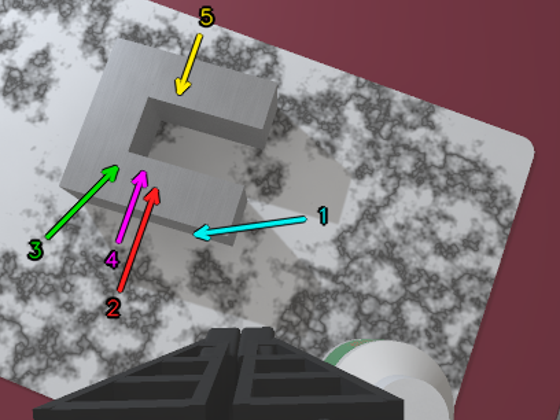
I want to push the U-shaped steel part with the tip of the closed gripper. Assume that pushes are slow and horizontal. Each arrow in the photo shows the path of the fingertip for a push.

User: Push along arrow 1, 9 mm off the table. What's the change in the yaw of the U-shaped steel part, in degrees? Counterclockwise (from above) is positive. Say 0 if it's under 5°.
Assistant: -25
